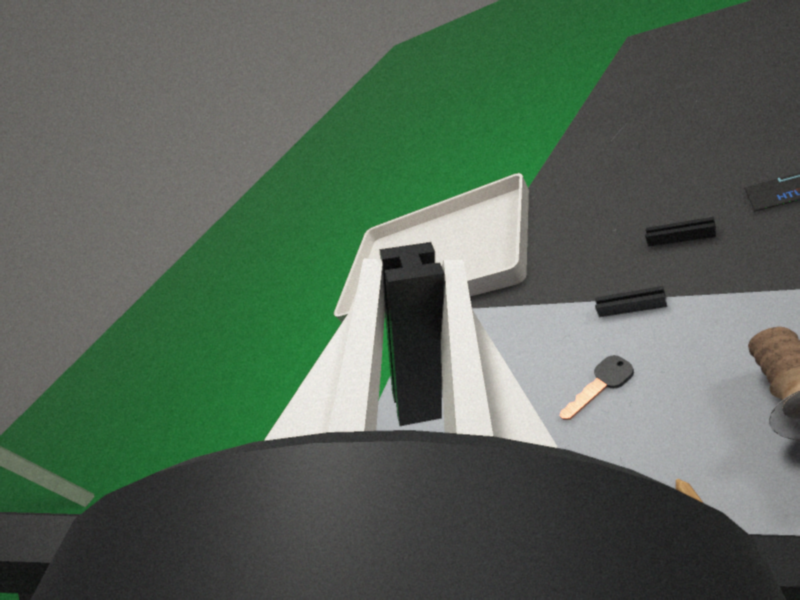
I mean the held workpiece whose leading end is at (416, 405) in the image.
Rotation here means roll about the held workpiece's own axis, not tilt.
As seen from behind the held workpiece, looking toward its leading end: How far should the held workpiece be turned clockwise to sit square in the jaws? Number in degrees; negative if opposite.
12.5
